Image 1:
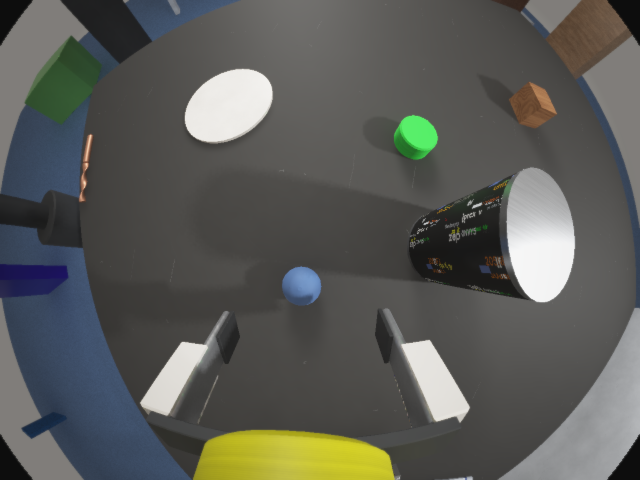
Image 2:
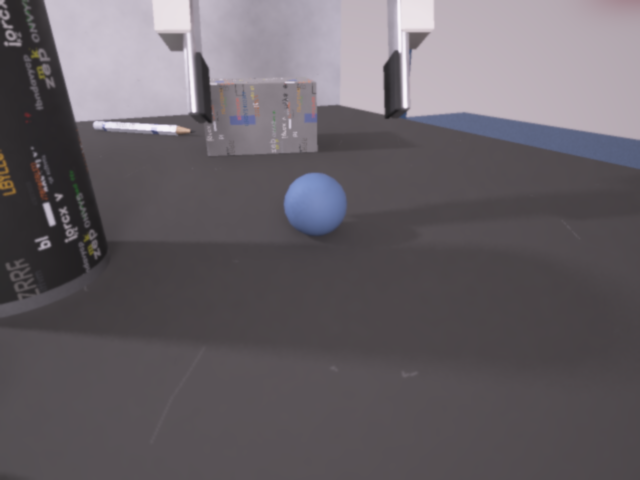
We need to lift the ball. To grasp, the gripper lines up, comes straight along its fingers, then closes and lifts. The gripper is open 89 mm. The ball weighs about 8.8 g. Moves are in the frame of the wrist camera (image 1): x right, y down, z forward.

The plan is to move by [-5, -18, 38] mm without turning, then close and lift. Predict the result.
It's held firmly, and lifts cleanly.
